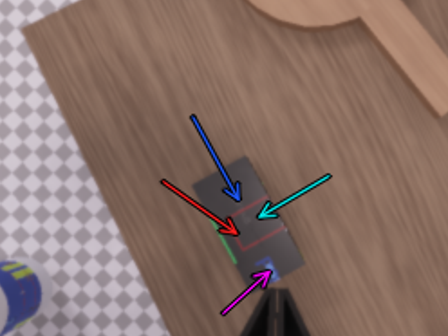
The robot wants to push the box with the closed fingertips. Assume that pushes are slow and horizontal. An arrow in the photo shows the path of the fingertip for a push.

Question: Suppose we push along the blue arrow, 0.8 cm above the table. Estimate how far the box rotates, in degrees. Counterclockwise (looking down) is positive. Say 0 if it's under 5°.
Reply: 0
